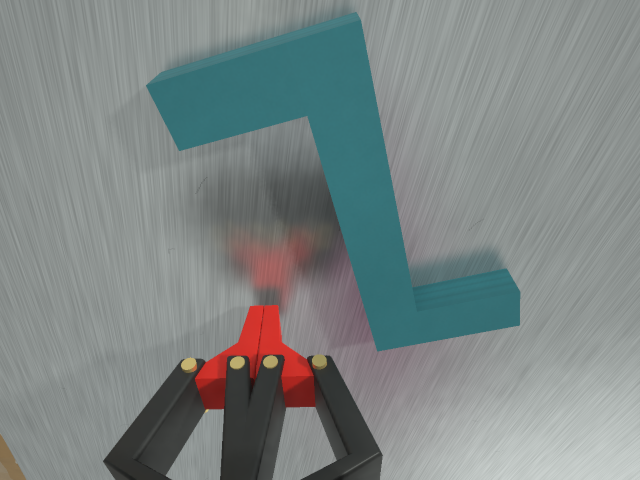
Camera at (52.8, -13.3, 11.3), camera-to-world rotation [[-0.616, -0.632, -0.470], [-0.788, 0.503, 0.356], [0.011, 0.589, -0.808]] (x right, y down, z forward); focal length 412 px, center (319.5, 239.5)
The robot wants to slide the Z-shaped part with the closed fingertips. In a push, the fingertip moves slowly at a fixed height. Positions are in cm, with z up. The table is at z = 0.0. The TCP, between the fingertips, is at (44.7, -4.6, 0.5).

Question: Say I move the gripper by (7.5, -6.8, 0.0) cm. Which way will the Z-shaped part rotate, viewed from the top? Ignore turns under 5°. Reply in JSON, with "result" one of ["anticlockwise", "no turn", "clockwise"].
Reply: {"result": "clockwise"}
